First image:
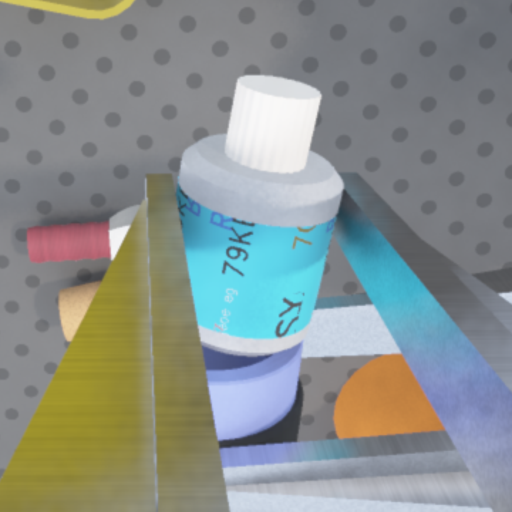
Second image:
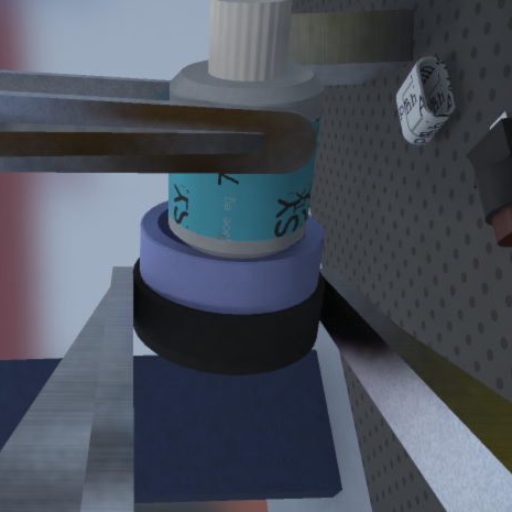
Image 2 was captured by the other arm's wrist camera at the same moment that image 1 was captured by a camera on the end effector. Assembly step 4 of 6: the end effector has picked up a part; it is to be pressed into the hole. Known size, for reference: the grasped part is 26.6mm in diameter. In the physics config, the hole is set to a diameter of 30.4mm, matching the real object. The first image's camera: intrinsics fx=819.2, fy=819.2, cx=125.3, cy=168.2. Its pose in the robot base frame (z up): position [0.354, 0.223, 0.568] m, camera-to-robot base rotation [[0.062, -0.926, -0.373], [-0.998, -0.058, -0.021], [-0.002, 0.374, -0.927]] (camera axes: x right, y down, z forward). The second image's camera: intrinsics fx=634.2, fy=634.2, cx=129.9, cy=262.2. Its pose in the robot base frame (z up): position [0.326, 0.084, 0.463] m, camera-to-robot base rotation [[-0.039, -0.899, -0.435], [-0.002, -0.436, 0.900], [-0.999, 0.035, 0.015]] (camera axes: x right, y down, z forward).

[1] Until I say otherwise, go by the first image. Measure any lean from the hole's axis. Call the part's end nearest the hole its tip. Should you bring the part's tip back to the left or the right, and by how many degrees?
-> The right, 4.3°
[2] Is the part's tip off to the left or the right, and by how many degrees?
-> The left, 4.3°
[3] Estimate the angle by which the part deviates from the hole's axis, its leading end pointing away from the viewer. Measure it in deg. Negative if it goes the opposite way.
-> 1.0
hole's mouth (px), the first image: (196, 322)
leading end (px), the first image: (231, 318)
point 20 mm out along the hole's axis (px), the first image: (207, 218)
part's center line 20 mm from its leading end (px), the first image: (252, 216)
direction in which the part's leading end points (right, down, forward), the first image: [-0.13, 0.93, 0.36]
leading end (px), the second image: (235, 230)
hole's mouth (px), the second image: (231, 223)
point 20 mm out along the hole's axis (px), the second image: (238, 127)
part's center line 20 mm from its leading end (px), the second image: (242, 132)
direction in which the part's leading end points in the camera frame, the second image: [0.02, 0.87, 0.50]
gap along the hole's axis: 0.10 cm
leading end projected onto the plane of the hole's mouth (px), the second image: (235, 235)
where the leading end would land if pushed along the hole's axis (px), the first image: (230, 324)
